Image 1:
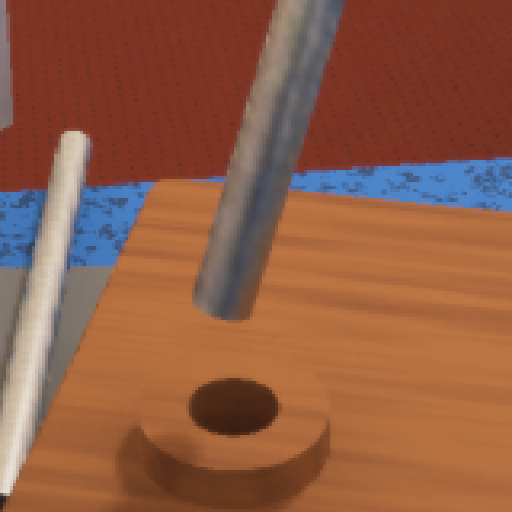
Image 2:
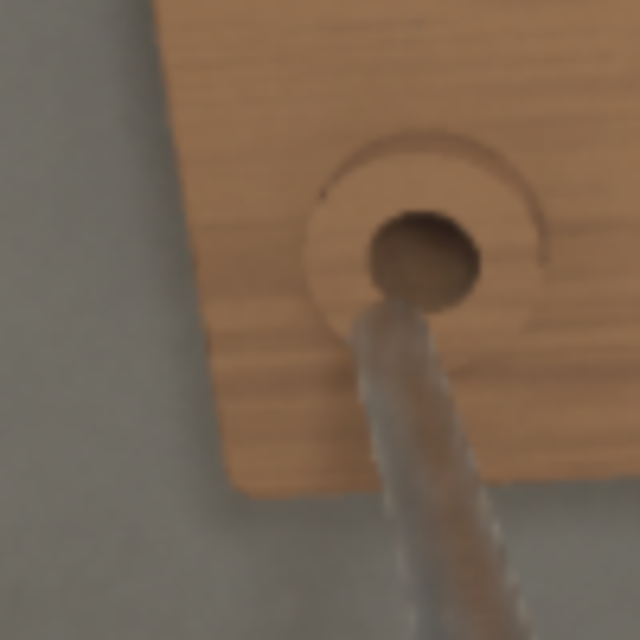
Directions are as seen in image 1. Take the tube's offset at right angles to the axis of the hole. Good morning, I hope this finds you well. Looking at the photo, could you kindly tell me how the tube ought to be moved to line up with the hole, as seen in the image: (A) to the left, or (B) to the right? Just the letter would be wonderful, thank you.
B
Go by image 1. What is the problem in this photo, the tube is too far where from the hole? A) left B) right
A
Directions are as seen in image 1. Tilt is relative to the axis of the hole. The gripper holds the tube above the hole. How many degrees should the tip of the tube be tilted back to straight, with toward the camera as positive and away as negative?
-8°
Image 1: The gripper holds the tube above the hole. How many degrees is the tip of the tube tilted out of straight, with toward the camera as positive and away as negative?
+8°
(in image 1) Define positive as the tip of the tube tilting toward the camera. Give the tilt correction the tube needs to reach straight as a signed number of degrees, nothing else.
-8
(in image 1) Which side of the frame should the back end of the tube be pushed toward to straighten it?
Left
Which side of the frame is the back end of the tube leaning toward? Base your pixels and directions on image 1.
Right
